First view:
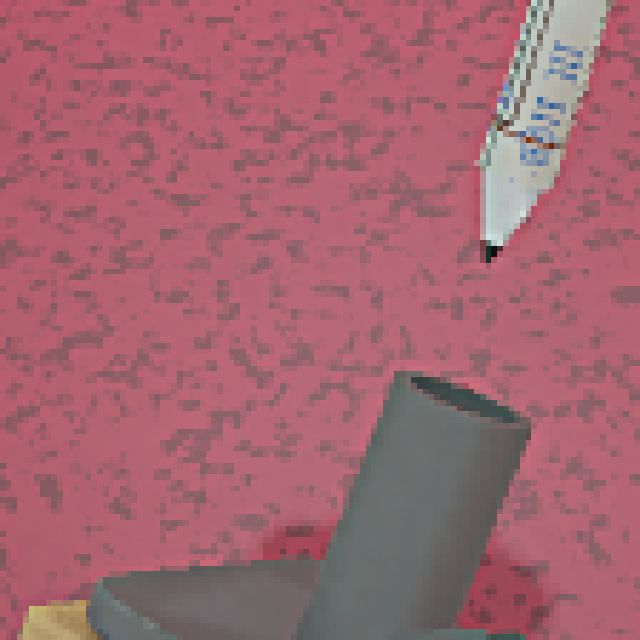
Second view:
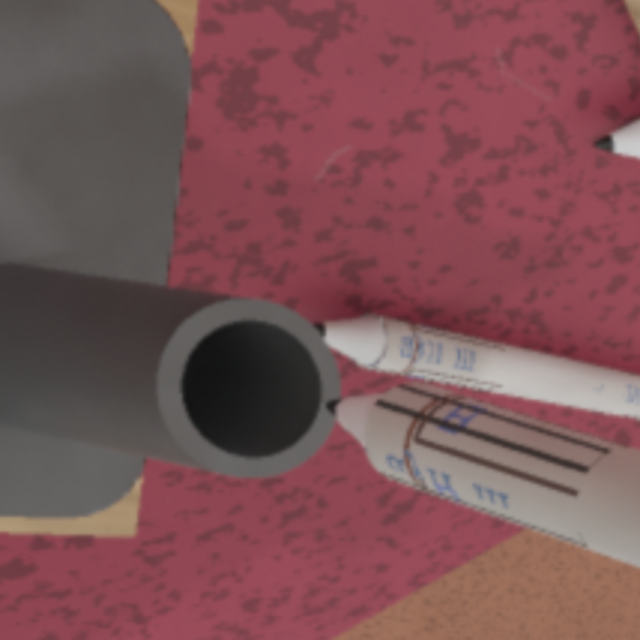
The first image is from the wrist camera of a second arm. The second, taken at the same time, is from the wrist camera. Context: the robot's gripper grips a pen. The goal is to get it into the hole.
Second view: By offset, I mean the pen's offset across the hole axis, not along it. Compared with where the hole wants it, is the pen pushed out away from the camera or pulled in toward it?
Pulled in
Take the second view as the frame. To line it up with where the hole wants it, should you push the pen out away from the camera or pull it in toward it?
Push out
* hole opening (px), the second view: (255, 389)
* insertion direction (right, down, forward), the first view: [-0.37, 0.93, 0.08]
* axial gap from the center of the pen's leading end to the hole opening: 19.1 mm
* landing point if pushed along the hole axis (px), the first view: (438, 386)
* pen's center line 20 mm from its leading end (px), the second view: (457, 447)
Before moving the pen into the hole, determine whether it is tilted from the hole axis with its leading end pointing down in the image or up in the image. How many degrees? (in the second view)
6 deg up
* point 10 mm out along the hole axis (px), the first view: (490, 335)
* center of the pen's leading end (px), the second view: (330, 405)
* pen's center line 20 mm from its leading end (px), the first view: (530, 130)
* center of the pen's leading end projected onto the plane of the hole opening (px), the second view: (213, 383)
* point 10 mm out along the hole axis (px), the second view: (313, 400)
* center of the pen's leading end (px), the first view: (486, 263)
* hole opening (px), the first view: (465, 399)
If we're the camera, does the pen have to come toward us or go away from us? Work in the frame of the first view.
toward us
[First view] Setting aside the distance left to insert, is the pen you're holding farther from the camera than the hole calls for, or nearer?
Farther
